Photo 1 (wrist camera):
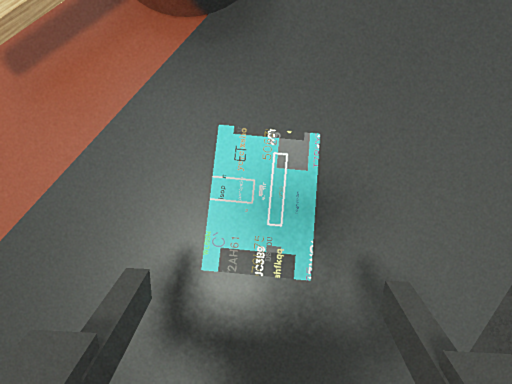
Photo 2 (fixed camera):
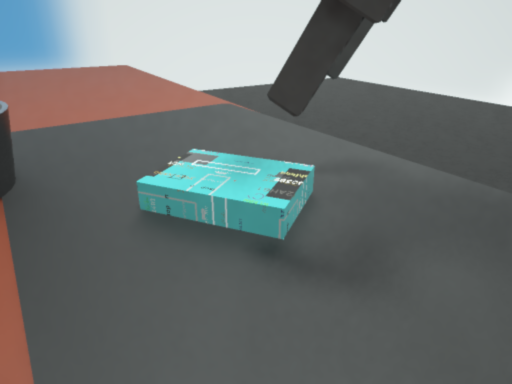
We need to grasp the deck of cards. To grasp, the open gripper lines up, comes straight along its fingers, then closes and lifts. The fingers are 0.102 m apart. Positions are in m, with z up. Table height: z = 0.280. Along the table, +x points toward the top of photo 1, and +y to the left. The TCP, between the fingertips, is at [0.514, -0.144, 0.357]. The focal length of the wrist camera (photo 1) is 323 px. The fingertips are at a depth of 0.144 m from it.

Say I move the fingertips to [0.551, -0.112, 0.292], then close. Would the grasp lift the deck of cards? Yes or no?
No

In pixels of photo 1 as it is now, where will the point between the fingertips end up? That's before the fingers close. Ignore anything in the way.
[214, 218]

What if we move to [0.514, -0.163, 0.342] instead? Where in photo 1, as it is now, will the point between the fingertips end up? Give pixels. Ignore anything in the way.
[302, 283]

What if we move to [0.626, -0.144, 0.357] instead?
[264, 58]

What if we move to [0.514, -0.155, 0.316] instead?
[281, 279]
